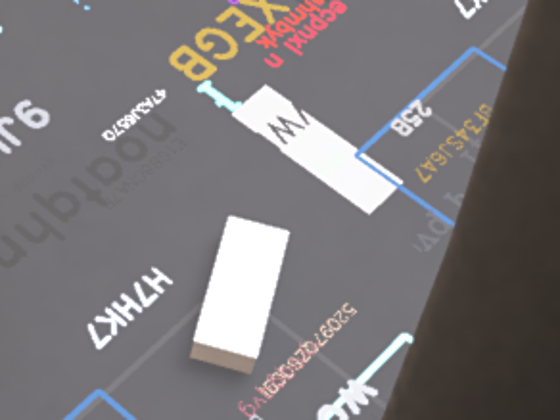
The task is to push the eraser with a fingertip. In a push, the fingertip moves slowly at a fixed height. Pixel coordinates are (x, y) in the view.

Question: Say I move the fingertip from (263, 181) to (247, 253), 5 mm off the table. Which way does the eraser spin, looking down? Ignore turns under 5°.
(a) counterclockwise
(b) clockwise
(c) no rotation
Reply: c

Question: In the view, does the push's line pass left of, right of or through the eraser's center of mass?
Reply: Through it

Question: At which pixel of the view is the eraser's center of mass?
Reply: (240, 293)

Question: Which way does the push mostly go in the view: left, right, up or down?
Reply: down
